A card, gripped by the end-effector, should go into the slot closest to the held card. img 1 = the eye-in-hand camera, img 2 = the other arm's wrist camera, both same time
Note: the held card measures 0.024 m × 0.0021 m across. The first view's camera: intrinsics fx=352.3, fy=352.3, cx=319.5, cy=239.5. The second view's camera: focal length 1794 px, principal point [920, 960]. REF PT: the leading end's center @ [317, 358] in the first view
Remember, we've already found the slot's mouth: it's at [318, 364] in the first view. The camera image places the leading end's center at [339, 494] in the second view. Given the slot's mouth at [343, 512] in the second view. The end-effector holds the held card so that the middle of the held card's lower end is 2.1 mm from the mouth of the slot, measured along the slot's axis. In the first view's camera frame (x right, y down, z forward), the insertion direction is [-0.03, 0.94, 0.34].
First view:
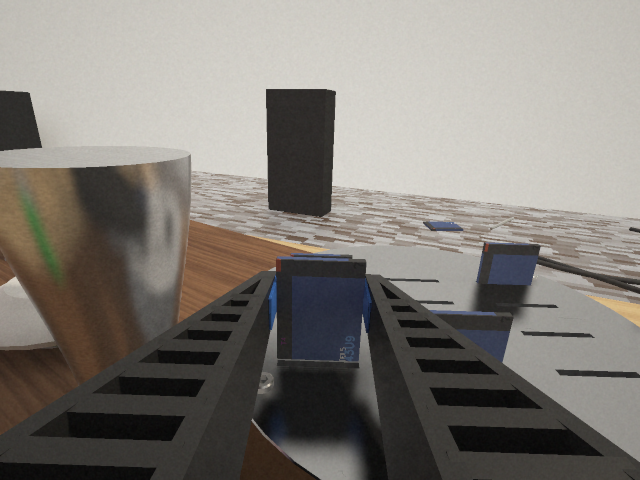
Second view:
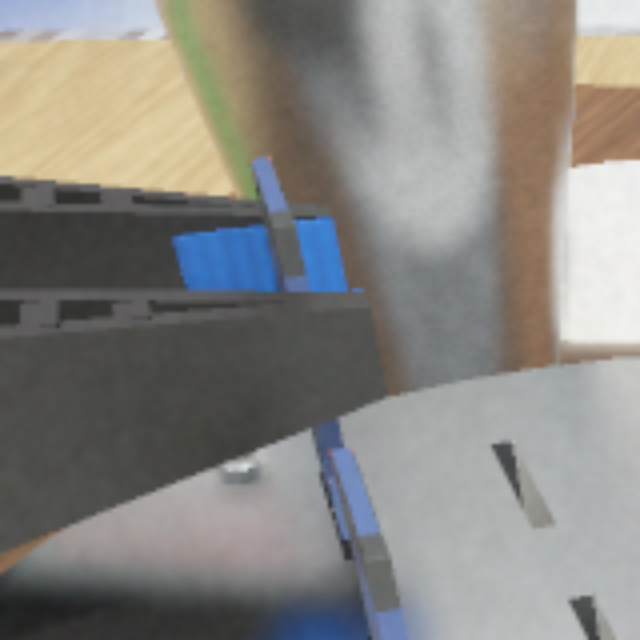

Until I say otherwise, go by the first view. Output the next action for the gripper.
It's lined up and straight, so slide it straight in.

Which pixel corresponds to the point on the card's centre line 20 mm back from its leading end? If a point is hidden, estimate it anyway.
[320, 298]

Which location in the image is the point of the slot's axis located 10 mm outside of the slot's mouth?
[319, 335]

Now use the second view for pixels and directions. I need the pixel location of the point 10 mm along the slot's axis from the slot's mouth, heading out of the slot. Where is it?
[323, 425]

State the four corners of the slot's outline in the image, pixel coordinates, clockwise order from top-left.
[318, 471], [341, 467], [370, 556], [345, 561]

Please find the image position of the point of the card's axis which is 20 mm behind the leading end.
[298, 311]

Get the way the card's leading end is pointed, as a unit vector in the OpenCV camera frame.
[0.01, 0.78, 0.63]

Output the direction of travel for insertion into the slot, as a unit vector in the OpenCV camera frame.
[0.01, 0.78, 0.63]

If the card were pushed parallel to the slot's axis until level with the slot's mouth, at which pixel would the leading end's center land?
[343, 511]

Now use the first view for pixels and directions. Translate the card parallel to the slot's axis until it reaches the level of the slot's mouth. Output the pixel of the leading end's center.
[317, 364]
